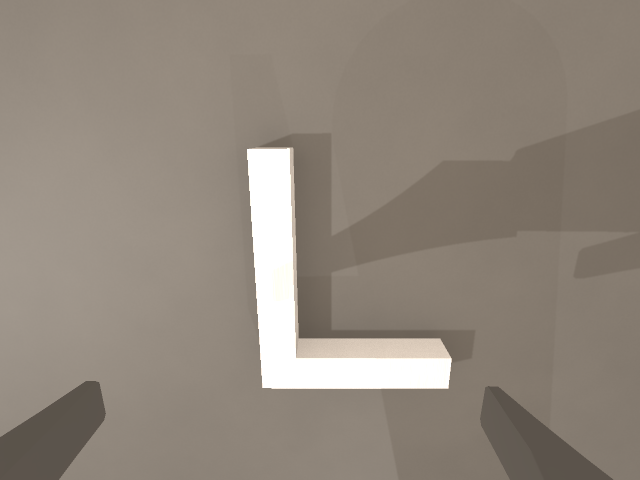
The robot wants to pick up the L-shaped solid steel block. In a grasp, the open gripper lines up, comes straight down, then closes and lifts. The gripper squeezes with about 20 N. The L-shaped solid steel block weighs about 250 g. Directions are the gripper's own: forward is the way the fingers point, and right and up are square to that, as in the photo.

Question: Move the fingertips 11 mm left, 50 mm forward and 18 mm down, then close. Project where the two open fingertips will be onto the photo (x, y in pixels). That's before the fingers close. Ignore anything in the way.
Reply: (157, 347) and (398, 350)

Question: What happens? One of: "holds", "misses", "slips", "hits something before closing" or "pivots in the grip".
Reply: hits something before closing

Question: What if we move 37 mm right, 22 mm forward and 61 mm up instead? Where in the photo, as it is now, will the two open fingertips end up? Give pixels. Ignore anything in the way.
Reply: (245, 160) and (614, 162)

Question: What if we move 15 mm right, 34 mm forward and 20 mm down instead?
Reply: (206, 378) and (477, 381)
